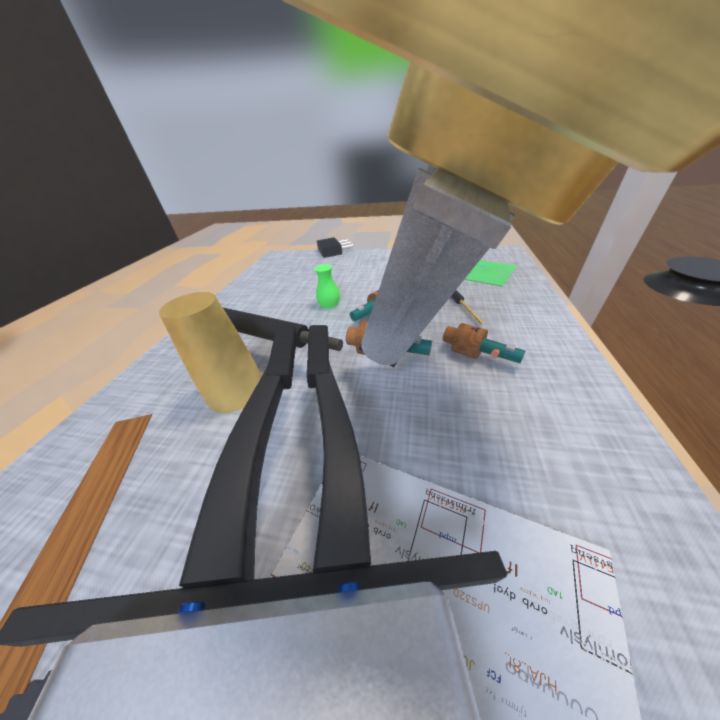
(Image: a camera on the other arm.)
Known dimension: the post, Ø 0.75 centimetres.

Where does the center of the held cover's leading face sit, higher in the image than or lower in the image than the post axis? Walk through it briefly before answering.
Leading end at (349,335), post at (340,345)
Gap along the axis ≈ 1.1 mm
Pushed straight on, it lands at (347,335)
Its miss has a component of 11.5 px up in the image
Scale that way ≈ 1.62 px/mm
Offset = 11.5 / 1.62 = 7.1 mm
Final answer: Higher
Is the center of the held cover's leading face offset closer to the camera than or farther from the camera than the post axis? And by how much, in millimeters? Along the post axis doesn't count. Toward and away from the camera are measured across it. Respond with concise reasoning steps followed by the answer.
Leading end at (349,335), post at (340,345)
Gap along the axis ≈ 1.1 mm
Pushed straight on, it lands at (347,335)
Its miss has a component of 4.8 px farther from the camera
Scale that way ≈ 0.72 px/mm
Offset = 4.8 / 0.72 = 6.7 mm
Final answer: 6.7 mm farther
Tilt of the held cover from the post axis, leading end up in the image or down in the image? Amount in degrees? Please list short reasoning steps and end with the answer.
Leading end at (349,335)
50 mm back along its center line: (429,347)
If it were straight, that would be at (428,352)
The difference has a component of 5.2 px up in the image
At about 1.78 px/mm, that's 5.2 / 1.78 = 2.9 mm
Its rear end leans asin(2.9 / 50) = 3° that way, so its leading end points down in the image
Final answer: 3 deg down
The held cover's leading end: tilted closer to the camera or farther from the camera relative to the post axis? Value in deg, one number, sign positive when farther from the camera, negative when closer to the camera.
-4
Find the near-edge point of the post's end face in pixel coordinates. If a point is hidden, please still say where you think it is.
(337,344)
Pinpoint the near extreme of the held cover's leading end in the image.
(345,334)
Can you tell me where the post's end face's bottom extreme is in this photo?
(338,351)
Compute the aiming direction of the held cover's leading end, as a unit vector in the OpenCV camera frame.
[-0.93, -0.17, 0.31]
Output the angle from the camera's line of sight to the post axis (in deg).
63
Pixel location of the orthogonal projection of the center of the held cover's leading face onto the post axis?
(341,345)
